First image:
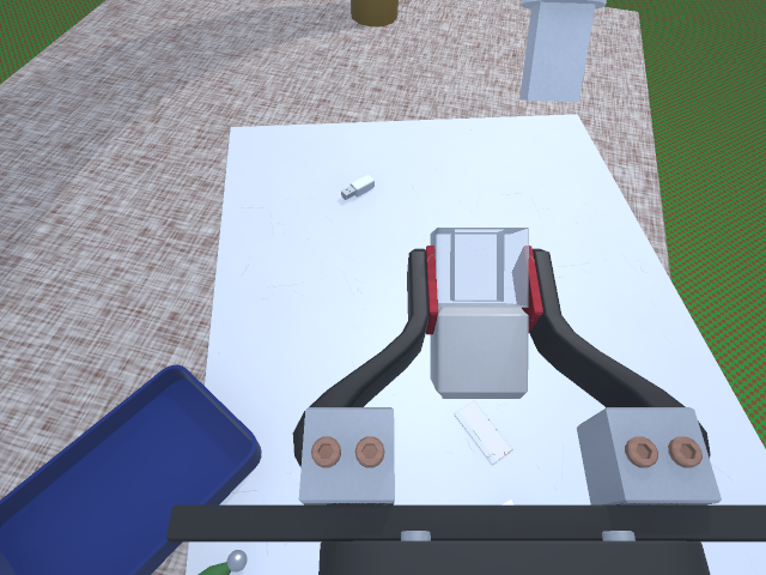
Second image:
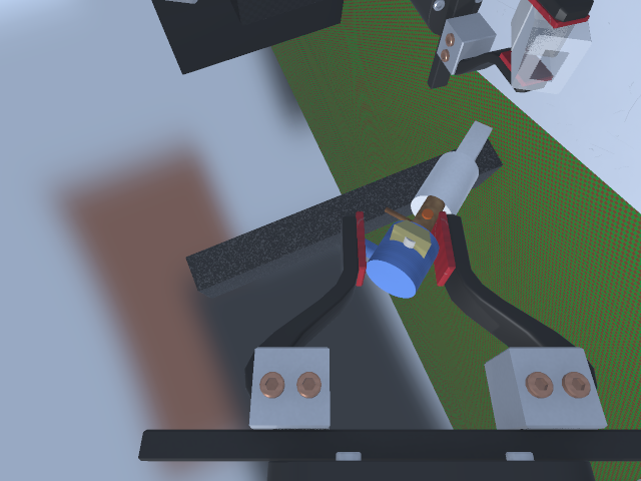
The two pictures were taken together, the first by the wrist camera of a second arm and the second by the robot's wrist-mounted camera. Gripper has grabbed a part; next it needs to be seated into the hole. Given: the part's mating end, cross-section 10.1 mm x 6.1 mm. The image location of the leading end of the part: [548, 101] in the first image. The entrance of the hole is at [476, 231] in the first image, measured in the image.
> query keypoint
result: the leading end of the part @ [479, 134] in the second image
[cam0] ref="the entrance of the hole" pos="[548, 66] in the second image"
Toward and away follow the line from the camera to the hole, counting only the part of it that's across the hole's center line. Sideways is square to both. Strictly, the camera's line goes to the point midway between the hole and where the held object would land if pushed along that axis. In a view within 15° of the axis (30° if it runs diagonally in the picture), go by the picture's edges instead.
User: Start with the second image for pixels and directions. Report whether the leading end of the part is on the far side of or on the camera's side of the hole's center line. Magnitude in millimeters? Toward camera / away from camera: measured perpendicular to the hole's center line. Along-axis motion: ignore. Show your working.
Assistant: The second image: tip at [479, 134], hole at [548, 66]
The first image: tip at [548, 101], hole at [476, 231]
Let g be the gap along the axis, d the offset away from the second image's camera, and s the offset to the right in the second image
s ≈ -21.2 mm
In the second image it looks 16.0 mm out along the axis: 0.63 g + 0.77 d + 0.08 s = 16.0
In the first image it looks 25.8 mm out along the axis: 1.0 g - 0.05 d - 0.08 s = 25.8
Solving: g = 24.3 mm, d = 3.1 mm
So: far side, 3.1 mm
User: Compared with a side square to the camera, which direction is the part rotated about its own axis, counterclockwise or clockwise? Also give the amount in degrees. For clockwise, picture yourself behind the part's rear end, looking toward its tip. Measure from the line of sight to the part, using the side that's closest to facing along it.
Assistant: counterclockwise, 4°
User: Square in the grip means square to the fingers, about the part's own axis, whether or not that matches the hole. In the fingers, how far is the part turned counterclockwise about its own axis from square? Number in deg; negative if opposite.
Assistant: 1
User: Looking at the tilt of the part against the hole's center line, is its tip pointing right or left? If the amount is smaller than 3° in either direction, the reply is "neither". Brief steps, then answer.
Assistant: Tip at [479, 134]
50 mm back along its center line: [409, 248]
If it were straight, that would be at [473, 268]
The difference has a component of 62.2 px left
At about 3.63 px/mm, that's 62.2 / 3.63 = 17.1 mm
Its rear end leans asin(17.1 / 50) = 20° that way, so its tip points right
So: right
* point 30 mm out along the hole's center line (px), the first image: [476, 105]
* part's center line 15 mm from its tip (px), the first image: [560, 16]
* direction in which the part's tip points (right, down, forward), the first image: [-0.03, 0.93, 0.37]
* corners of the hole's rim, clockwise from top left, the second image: [545, 49], [569, 52], [551, 82], [529, 78]
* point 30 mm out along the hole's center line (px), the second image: [553, 132]
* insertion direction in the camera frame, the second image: [0.21, -0.86, 0.46]
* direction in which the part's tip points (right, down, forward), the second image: [0.55, -0.75, 0.36]
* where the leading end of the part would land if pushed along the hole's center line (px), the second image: [481, 84]
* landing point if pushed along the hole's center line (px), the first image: [547, 222]
